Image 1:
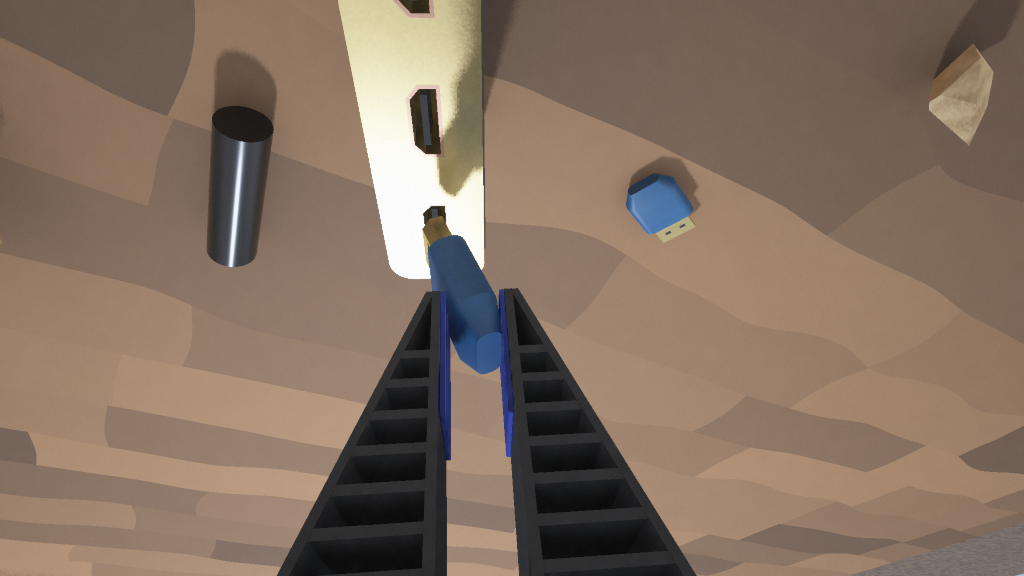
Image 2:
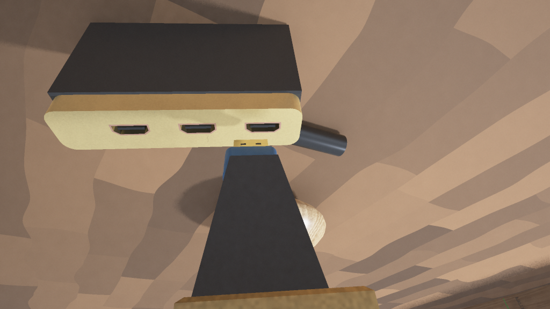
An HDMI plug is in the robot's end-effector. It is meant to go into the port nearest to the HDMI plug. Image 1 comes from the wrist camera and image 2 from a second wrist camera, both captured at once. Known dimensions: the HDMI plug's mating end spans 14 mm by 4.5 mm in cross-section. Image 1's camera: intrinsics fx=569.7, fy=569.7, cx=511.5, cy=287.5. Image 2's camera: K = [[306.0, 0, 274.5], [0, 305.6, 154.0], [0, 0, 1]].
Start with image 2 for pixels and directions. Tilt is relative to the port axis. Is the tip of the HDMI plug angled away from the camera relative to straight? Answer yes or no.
yes

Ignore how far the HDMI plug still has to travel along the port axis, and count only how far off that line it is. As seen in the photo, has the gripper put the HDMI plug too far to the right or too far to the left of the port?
It has put it too far to the left.

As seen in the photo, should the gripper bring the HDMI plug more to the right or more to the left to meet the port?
It should bring it more to the right.

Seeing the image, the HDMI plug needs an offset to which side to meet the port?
The right
